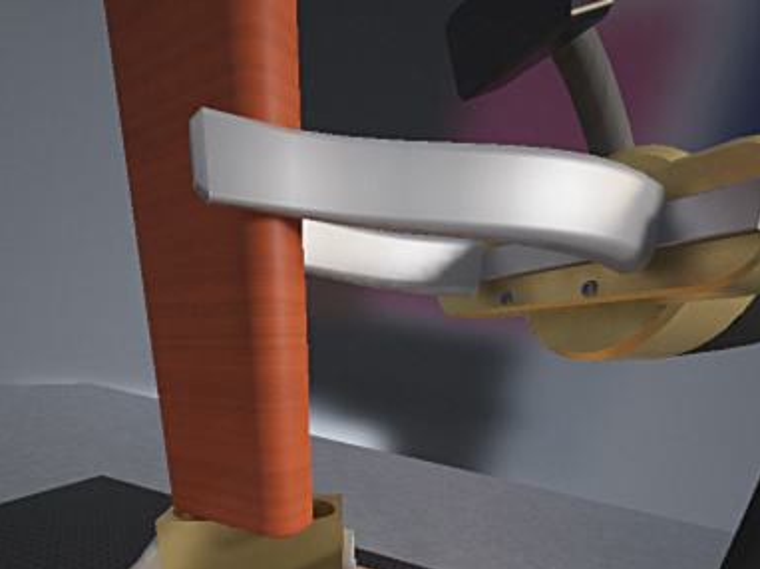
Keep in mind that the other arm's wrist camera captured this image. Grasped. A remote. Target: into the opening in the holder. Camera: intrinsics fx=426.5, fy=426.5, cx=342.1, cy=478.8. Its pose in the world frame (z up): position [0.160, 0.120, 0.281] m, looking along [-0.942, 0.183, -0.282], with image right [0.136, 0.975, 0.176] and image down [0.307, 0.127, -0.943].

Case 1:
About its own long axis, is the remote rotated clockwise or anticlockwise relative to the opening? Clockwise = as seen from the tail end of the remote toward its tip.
Clockwise

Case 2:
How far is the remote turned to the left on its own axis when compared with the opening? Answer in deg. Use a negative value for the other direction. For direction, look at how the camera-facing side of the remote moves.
32

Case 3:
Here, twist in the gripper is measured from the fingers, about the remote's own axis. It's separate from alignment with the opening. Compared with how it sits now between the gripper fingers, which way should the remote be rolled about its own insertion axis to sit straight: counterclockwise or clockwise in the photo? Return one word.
clockwise

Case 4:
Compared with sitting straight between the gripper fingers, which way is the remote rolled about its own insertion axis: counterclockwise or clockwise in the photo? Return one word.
counterclockwise

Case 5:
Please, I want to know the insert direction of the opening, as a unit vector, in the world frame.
[0.02, 0.18, -0.98]

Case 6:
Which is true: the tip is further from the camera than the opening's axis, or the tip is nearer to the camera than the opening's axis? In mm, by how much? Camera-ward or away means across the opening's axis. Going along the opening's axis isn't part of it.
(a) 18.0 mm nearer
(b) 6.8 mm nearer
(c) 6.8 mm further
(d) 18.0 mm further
b

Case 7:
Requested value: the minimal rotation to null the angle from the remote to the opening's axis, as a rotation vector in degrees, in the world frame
[-1, -1, 0]

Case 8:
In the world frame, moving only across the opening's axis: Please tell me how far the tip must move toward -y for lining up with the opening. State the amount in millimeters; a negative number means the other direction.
-4.2

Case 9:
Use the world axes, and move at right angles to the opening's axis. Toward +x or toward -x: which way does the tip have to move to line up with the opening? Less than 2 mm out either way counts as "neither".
-x

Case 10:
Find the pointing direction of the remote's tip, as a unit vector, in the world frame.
[0.01, 0.18, -0.98]

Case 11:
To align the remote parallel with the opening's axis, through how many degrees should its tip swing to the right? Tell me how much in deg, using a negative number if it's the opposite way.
-1

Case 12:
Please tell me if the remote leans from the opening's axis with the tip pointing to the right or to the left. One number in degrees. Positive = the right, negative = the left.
1

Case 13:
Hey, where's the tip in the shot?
(239,515)

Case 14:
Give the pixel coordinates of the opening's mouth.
(256,506)

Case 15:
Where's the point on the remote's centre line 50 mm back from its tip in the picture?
(223,329)

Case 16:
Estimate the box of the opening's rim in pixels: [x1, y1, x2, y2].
[175, 496, 334, 518]

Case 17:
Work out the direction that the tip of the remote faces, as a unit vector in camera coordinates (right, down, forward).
[0.01, 0.95, 0.31]

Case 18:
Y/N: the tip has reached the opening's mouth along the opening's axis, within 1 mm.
Yes

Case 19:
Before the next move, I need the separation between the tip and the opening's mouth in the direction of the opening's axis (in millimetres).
0.3 mm

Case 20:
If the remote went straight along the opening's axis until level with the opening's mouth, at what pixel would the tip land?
(240,516)

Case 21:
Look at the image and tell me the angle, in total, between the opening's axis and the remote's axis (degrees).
1 degree
